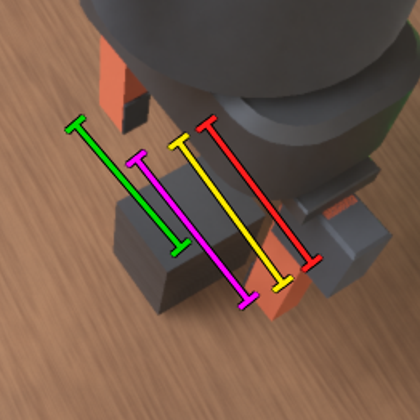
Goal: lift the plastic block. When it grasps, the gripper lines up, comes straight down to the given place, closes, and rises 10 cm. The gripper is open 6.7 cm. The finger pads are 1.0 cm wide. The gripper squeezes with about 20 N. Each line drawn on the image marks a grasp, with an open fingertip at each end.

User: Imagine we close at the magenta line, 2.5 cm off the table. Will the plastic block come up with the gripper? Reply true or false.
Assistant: true
